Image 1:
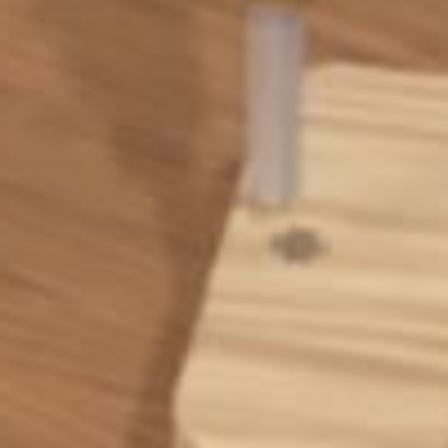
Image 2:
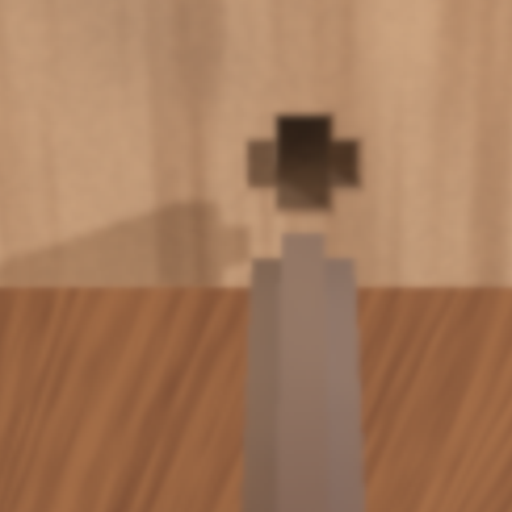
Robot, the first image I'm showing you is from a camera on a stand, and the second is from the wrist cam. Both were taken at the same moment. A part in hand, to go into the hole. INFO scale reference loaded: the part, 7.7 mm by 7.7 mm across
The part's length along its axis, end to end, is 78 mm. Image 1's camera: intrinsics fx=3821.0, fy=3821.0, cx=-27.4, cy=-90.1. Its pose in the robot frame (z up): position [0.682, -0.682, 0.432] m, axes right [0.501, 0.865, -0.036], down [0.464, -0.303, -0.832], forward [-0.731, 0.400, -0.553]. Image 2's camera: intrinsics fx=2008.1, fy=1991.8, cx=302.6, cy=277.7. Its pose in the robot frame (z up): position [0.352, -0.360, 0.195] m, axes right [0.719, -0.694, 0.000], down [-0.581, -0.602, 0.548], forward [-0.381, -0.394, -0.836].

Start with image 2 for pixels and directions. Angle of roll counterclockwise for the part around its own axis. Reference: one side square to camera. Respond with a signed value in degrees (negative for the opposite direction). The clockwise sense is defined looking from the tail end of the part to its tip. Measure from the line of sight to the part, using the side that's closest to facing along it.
0

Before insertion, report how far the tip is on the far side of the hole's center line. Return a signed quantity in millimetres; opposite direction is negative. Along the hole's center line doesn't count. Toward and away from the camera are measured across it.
4

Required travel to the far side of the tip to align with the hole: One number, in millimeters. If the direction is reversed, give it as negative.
-4

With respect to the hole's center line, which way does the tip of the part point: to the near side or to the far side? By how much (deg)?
0 deg

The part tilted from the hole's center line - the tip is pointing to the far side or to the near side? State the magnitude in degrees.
0 deg
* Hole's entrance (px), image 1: [300, 243]
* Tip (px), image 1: [275, 192]
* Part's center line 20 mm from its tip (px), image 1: [276, 87]
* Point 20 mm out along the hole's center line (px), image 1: [301, 140]
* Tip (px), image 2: [303, 273]
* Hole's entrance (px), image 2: [302, 165]
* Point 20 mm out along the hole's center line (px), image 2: [302, 307]
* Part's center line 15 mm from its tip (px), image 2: [303, 391]
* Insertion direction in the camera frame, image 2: [0.00, -0.55, 0.84]
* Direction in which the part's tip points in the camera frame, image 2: [0.00, -0.55, 0.84]
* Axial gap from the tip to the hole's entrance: 9 mm
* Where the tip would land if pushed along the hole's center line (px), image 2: [303, 208]
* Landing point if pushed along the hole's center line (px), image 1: [274, 240]
